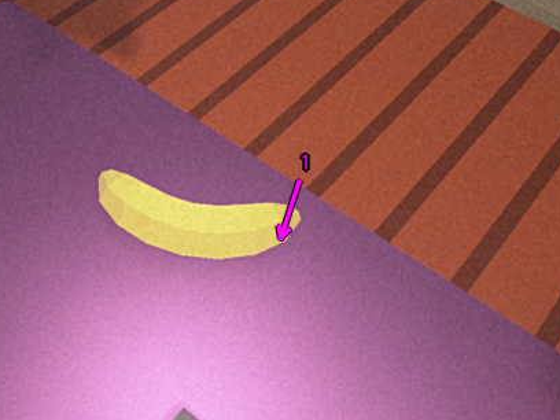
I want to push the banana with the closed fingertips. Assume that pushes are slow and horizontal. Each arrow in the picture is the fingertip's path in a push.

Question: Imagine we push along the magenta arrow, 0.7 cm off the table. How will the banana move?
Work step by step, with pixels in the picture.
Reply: The push goes from (299, 181) to (280, 238).
In the picture, it goes mostly down.
The center of mass is at (190, 219). Projected to the push's height, it's at (189, 225).
The push's line passes right of the center of mass.
Pushing down, right of the center of mass, turns it clockwise.
Answer: It slides, and turns clockwise by about 20° (seen from above).
